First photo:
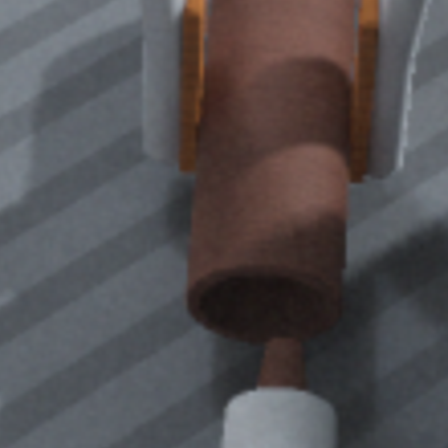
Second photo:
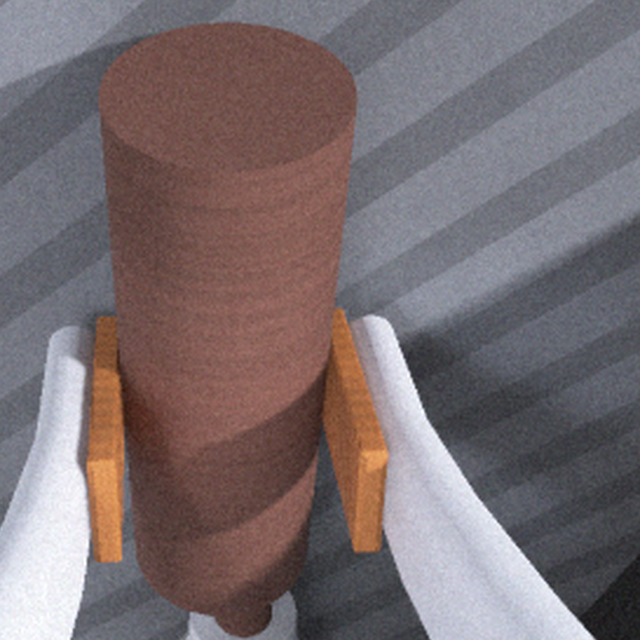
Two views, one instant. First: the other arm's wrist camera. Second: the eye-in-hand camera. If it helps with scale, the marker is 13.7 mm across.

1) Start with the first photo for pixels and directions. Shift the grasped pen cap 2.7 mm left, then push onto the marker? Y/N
No. That move goes the wrong way. Move the grasped pen cap 2.7 mm right. Then push it straight on.
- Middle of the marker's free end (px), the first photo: (284, 346)
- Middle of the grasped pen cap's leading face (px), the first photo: (264, 307)
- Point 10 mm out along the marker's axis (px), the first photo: (289, 271)
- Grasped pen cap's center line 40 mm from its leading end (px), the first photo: (281, 31)
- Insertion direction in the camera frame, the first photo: [-0.07, 0.88, -0.47]
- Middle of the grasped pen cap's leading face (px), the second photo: (221, 543)
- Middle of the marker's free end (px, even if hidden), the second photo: (244, 569)
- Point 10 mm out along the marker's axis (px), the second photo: (247, 516)
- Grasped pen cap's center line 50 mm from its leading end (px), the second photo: (226, 159)
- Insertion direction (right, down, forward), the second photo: [0.01, 0.65, 0.76]
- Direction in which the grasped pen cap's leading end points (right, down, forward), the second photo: [0.01, 0.65, 0.76]
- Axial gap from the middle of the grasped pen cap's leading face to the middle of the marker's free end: 5.0 mm
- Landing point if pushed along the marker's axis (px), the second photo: (220, 569)
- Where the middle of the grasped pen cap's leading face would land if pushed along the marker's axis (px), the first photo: (261, 345)
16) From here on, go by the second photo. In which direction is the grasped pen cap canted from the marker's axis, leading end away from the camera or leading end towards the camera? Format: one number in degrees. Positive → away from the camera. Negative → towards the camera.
0
